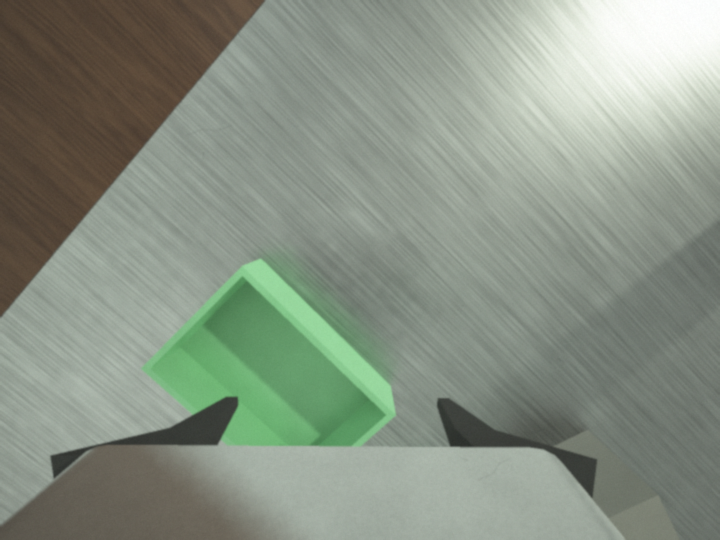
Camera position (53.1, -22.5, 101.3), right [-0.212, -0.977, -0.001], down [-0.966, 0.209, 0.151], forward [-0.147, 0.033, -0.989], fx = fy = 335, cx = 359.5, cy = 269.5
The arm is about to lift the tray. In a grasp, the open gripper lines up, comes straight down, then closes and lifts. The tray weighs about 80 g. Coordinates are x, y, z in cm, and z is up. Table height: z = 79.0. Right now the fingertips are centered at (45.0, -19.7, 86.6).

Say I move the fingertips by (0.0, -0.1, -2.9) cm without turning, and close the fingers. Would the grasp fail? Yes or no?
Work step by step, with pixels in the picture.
Open fingertips: (259, 372) and (427, 373)
Their height above the table: 4.7 cm
Way in: clear.
Between the pads: nothing. They close 1.0 cm short of it.
Answer: Yes

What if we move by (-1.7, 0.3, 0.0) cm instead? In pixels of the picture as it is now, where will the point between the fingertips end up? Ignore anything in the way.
(339, 434)

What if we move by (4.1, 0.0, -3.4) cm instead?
(325, 300)

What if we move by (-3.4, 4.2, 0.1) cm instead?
(270, 481)

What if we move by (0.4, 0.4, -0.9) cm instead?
(329, 386)

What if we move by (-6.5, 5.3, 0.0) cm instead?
(263, 538)

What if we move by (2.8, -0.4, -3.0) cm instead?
(337, 324)

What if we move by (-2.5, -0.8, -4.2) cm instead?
(363, 399)
